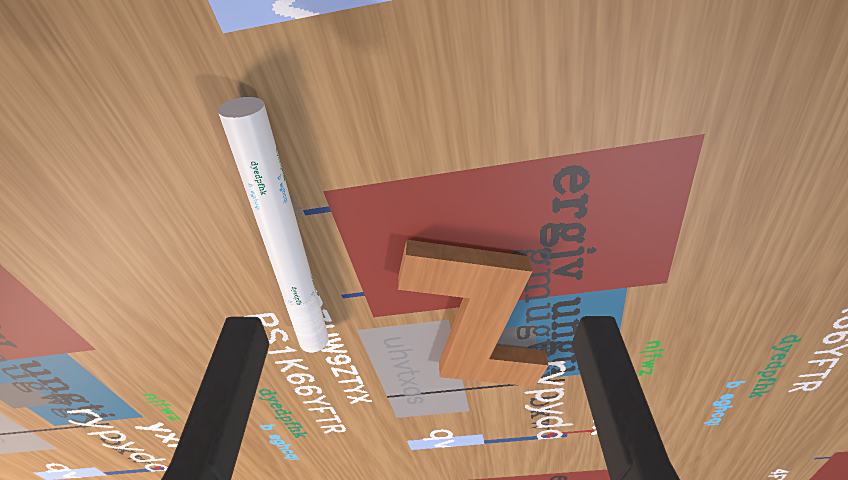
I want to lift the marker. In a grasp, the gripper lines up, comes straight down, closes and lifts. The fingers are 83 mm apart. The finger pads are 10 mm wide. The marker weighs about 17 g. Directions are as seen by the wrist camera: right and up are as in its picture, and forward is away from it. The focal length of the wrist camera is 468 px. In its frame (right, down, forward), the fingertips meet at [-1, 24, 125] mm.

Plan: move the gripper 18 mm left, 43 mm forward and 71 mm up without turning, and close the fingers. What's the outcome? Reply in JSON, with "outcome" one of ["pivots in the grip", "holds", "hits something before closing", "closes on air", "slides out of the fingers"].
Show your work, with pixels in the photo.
Open fingertips: [257, 110] and [488, 110]
Their height above the table: 8 mm
Way in: a finger hits the marker at [235, 117].
Answer: {"outcome": "hits something before closing"}

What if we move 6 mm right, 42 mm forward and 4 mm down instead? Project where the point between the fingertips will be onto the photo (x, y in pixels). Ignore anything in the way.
[438, 318]

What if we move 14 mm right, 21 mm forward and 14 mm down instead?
[464, 363]
